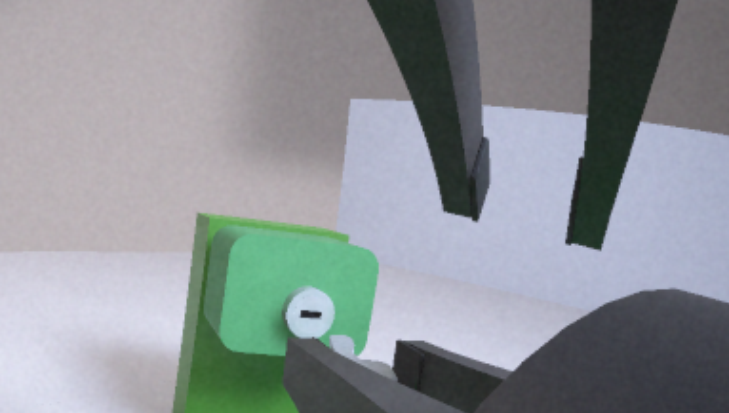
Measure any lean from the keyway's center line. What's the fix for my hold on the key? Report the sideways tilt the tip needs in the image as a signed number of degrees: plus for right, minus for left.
-15.8°
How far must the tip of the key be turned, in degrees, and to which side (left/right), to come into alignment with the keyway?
15.8 degrees, left
